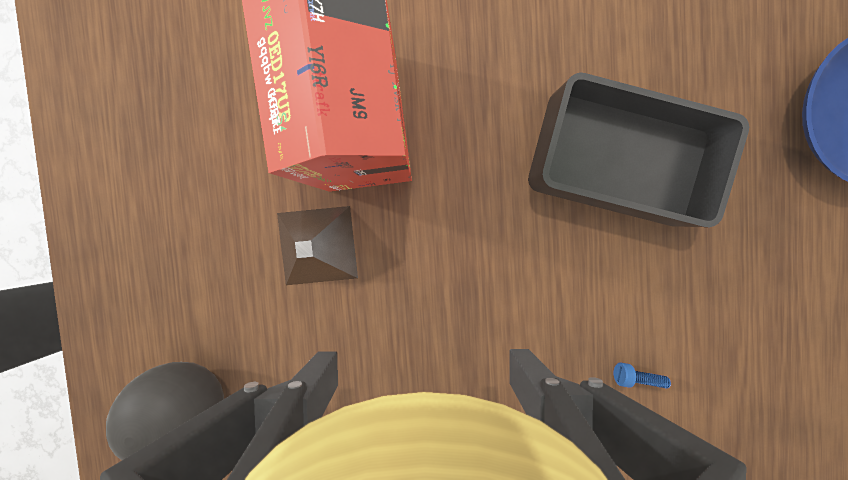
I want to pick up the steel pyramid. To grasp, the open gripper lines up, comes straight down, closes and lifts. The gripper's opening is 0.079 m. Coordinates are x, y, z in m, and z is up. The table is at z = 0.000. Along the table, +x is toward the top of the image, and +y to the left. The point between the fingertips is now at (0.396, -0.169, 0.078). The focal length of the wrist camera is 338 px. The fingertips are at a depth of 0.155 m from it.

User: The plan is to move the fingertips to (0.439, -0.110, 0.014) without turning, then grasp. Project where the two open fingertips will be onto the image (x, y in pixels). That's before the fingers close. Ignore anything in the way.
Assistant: (269, 258) and (393, 256)

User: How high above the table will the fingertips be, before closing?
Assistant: 0.014 m

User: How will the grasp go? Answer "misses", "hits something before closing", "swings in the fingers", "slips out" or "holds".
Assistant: slips out

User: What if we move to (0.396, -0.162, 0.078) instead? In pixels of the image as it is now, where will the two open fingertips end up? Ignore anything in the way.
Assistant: (322, 368) and (494, 366)

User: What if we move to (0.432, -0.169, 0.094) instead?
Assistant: (326, 298) and (520, 296)

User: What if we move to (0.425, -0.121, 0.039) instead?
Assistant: (270, 288) and (408, 286)

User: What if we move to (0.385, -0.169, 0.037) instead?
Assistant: (355, 356) and (491, 354)

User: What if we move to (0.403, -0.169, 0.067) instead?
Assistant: (342, 343) and (504, 341)

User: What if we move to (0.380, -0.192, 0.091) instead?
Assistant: (383, 418) and (570, 415)

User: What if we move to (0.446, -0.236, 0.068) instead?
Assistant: (481, 257) and (645, 255)
